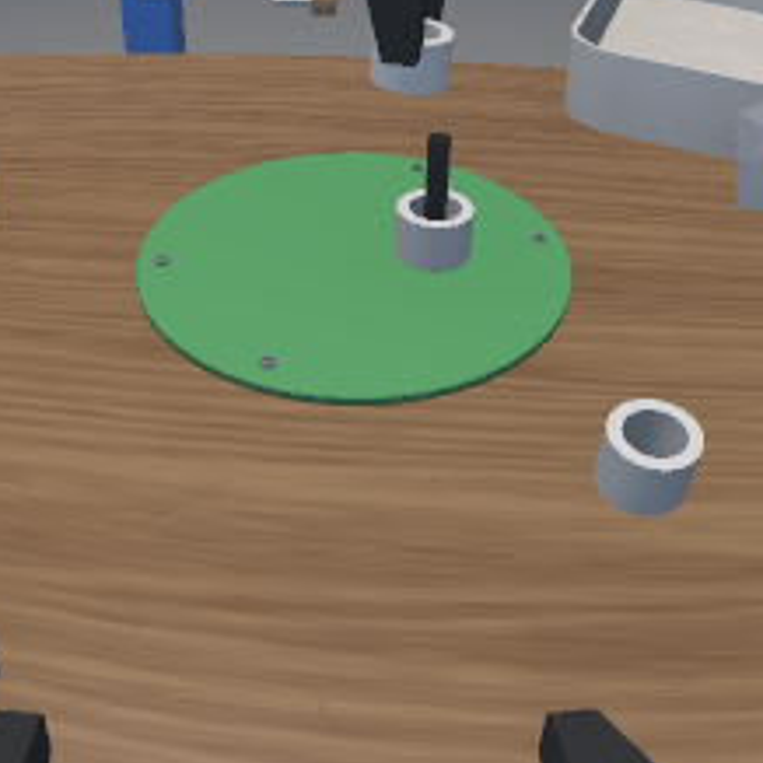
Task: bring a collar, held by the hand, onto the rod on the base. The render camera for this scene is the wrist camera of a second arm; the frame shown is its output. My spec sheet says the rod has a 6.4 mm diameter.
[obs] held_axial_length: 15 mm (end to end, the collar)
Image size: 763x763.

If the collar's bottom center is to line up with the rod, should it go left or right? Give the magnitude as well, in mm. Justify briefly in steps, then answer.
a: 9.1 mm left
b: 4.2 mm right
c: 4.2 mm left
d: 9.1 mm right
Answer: Bottom at (408, 79), rod at (439, 137)
Gap along the axis ≈ 10.7 mm
Pushed straight on, it lands at (407, 114)
Its miss has a component of 33.1 px left
Scale that way ≈ 3.65 px/mm
Offset = 33.1 / 3.65 = 9.1 mm
So: d
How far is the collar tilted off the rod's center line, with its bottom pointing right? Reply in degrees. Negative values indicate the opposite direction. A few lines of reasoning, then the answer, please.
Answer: Bottom at (408, 79)
10 mm back along its center line: (412, 45)
If it were straight, that would be at (409, 45)
The difference has a component of 2.8 px right
At about 3.69 px/mm, that's 2.8 / 3.69 = 0.8 mm
Its back end leans asin(0.8 / 10) = 5° that way, so its bottom points left
So: -5
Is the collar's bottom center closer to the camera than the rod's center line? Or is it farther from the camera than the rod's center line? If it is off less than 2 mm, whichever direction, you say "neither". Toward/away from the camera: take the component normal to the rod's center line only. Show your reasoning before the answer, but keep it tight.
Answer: Bottom at (408, 79), rod at (439, 137)
Gap along the axis ≈ 10.7 mm
Pushed straight on, it lands at (407, 114)
Its miss has a component of 21.1 px farther from the camera
Scale that way ≈ 1.53 px/mm
Offset = 21.1 / 1.53 = 13.8 mm
So: farther
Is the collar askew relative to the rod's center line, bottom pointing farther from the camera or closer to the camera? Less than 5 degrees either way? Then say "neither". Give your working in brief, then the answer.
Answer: If it were straight, the collar would be seen about 68° from end-on
It's seen about 66° from end-on
Its back end leans 68 - 66 = 2° closer to the camera, so its bottom points farther from the camera
So: neither
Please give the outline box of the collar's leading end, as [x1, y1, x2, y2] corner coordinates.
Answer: [369, 63, 447, 96]
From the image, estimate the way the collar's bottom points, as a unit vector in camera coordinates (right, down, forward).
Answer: [-0.04, 0.81, 0.58]
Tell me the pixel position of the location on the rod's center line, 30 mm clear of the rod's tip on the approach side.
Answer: (444, 31)
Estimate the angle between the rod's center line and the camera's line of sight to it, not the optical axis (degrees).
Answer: 64 degrees
